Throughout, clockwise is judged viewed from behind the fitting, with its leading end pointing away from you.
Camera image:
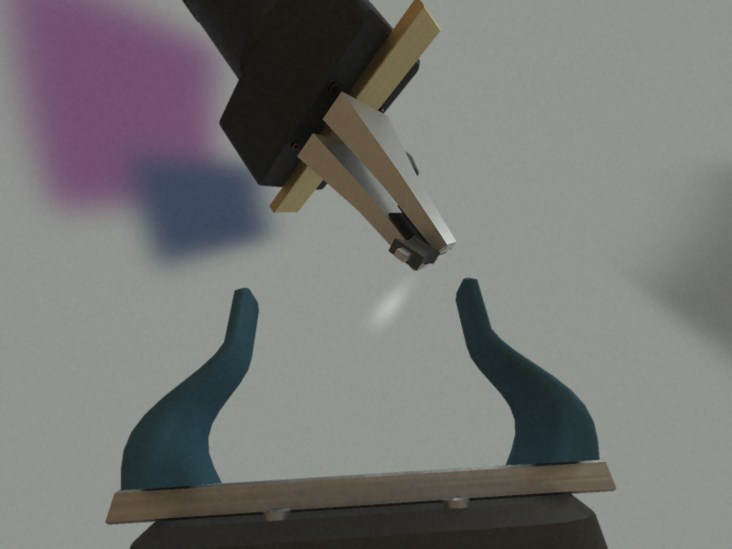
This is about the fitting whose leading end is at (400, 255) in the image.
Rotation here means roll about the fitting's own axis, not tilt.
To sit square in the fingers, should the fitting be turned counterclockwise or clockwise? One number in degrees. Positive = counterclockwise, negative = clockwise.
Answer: 21
